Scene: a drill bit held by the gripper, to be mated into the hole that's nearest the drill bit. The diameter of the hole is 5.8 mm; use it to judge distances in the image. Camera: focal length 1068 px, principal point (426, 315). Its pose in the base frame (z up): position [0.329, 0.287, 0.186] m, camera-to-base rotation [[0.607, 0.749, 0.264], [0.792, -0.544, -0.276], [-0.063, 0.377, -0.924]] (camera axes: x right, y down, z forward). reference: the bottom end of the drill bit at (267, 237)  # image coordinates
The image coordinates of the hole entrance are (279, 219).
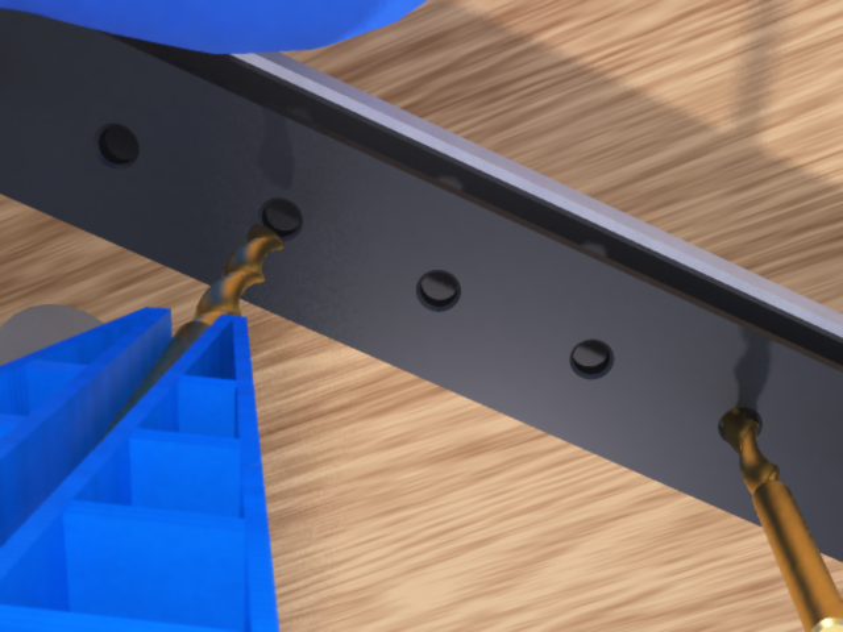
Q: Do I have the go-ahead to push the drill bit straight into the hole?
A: Yes. It's lined up and straight, so push it straight in.
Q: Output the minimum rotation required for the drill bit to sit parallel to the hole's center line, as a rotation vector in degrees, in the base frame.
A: [0, 0, 0]
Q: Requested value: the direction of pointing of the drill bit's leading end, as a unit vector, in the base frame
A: [0.00, 0.00, -1.00]
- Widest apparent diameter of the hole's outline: 38 px
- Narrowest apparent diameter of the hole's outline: 35 px
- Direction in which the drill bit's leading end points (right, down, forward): [0.06, -0.37, 0.93]
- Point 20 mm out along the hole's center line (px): (252, 263)
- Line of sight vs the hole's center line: 21 degrees
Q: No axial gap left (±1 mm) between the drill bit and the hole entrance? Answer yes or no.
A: No
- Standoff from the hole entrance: 8.6 mm
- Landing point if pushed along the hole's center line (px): (279, 219)
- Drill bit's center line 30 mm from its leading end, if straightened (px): (217, 314)
